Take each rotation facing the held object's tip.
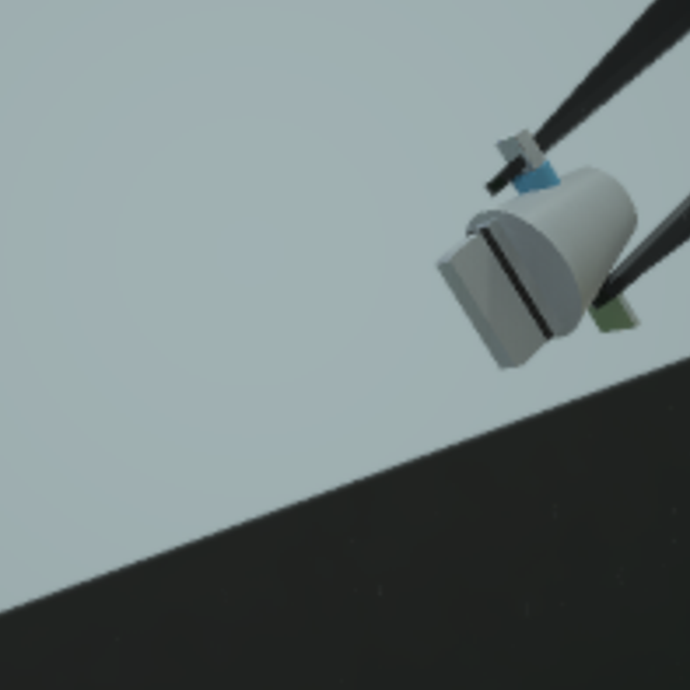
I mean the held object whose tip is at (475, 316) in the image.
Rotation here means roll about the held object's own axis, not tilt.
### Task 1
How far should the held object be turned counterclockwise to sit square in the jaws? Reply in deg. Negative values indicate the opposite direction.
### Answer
16.1
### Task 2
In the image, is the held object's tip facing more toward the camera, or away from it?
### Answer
Toward
